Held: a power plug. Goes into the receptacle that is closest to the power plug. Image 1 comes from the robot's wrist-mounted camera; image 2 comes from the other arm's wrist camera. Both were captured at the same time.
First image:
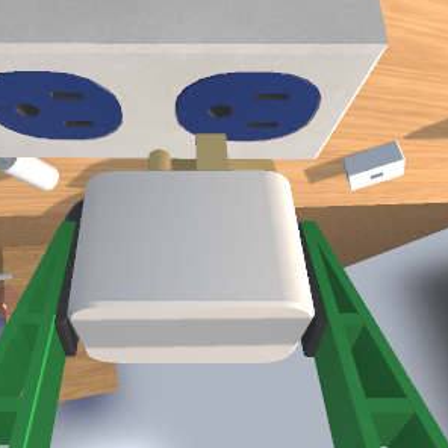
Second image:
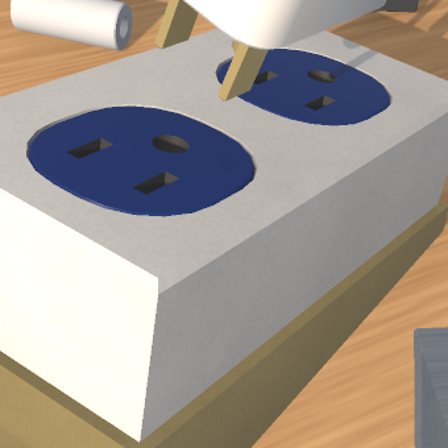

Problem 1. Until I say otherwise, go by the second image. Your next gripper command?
Swing the power plug's back end 12° left and 10° to the far side, pivoting on its tip. Move the power plug 9.6 mm left and 10.3 mm to the near side. Then guide it straight in.
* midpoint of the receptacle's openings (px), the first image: [245, 111]
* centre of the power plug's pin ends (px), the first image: [185, 154]
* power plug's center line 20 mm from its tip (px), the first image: [187, 231]
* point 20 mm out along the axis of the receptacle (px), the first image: [249, 190]
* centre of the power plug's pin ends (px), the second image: [222, 61]
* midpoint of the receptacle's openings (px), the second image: [145, 154]
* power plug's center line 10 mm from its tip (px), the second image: [245, 4]
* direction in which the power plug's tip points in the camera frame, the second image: [-0.39, 0.63, 0.68]
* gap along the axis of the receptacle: 12.3 mm
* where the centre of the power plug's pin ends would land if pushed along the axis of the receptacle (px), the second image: [211, 134]
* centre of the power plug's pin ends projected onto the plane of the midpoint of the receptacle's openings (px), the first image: [186, 107]
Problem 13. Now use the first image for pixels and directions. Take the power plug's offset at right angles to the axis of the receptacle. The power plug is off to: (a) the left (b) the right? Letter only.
a
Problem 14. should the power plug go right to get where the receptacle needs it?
yes
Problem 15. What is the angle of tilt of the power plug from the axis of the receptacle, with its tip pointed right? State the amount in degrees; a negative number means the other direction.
-2
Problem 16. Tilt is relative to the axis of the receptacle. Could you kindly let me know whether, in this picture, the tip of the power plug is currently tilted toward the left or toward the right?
The tip is tilted toward the left.
